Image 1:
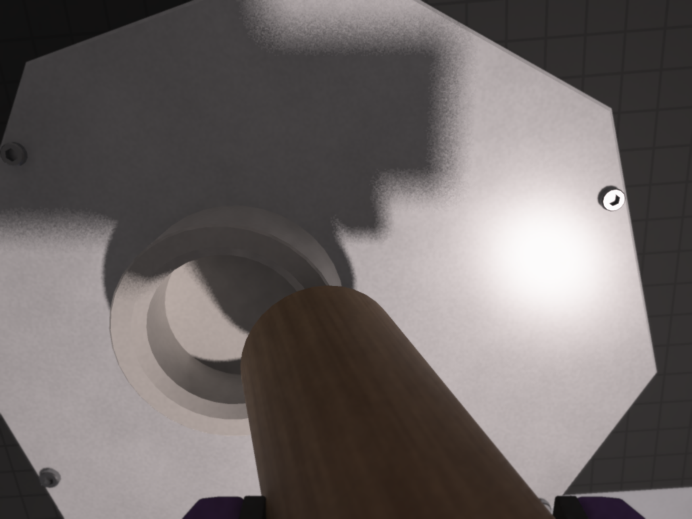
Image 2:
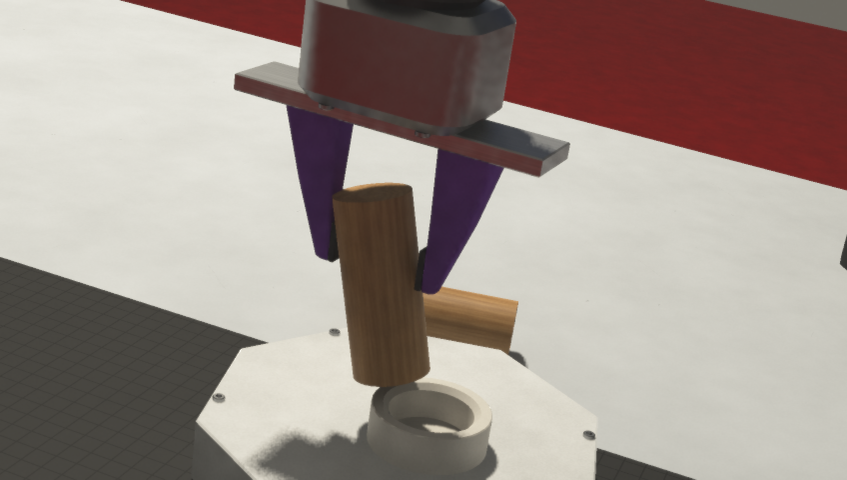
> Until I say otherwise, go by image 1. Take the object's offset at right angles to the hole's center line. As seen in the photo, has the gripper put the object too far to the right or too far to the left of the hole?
It has put it too far to the right.
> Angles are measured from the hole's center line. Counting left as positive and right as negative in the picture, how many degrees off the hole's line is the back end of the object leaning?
-14°
